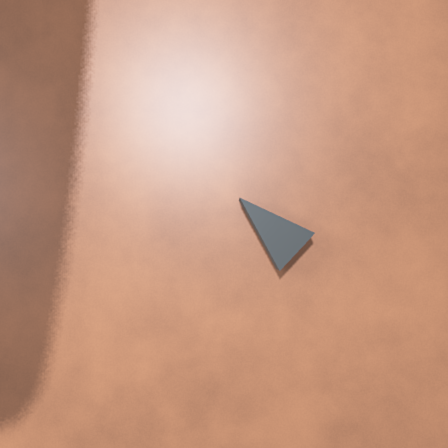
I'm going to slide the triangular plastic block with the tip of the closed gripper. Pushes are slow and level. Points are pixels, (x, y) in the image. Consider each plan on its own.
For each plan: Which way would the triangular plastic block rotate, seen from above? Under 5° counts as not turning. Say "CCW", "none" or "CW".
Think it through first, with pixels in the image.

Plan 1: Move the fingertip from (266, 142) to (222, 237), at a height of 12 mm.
Center of mass: (276, 233)
Looking along the push, its line passes 32 mm right of the center of mass.
Pushing on the right turns it counterclockwise.
Answer: CCW

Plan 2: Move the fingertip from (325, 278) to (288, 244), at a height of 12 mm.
Center of mass: (276, 233)
The line of the push goes through the center of mass.
That leaves almost no lever to turn it.
Answer: none
